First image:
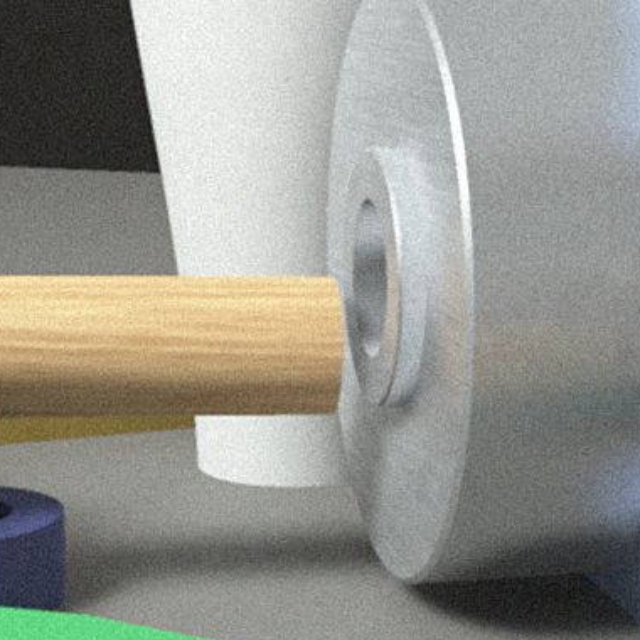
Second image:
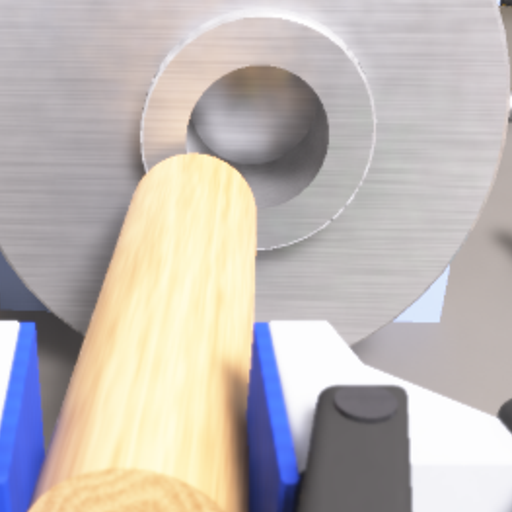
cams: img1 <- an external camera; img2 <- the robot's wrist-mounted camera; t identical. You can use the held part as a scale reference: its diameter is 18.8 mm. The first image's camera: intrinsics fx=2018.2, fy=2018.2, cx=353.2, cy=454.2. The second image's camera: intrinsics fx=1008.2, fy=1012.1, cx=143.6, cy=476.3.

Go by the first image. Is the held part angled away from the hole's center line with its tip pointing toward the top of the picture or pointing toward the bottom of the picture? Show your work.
Tip at x=331, y=346
30 mm back along its center line: x=109, y=346
If it were straight, that would be at x=110, y=354
The difference has a component of 7.6 px toward the top of the picture
At about 7.52 px/mm, that's 7.6 / 7.52 = 1.0 mm
Its back end leans asin(1.0 / 30) = 2° that way, so its tip points toward the bottom of the picture
Answer: Down
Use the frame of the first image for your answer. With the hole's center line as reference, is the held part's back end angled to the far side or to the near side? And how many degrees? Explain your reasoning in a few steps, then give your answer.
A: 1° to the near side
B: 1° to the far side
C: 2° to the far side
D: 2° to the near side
If it were straight, the held part would be seen about 79° from end-on
It's seen about 80° from end-on
Its back end leans 80 - 79 = 1° to the far side, so its tip points to the near side
Answer: B
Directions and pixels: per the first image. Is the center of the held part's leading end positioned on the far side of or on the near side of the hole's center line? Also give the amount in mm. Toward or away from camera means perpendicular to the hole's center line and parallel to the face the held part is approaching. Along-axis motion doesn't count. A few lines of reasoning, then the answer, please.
The first image: tip at x=331, y=346, hole at x=369, y=278
The second image: tip at x=192, y=217, hole at x=257, y=140
Let g be the gap along the axis, d the offset away from the first image's camera, and s the offset downward in the first image
s ≈ 8.9 mm
In the first image it looks 5.4 mm out along the axis: 0.98 g + 0.22 d = 5.4
In the second image it looks -10.4 mm across the axis (right is positive): -1.0 d + 0.01 s = -10.4
Solving: g = 3.2 mm, d = 10.5 mm
Answer: 10.5 mm to the far side
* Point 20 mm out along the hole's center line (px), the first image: x=217, y=282
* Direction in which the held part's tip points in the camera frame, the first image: [0.98, -0.01, 0.18]
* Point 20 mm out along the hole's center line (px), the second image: x=261, y=188
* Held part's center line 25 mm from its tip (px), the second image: x=180, y=284
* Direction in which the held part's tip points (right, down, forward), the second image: [0.10, -0.55, 0.83]
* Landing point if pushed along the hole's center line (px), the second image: x=193, y=209
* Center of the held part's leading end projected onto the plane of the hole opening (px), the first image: x=354, y=345
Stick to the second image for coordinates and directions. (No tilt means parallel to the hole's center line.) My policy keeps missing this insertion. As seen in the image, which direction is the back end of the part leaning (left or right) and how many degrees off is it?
Left, 2 degrees
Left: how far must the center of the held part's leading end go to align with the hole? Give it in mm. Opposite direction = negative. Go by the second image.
-9.4
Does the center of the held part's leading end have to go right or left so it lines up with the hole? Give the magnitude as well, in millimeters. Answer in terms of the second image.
9.4 mm right
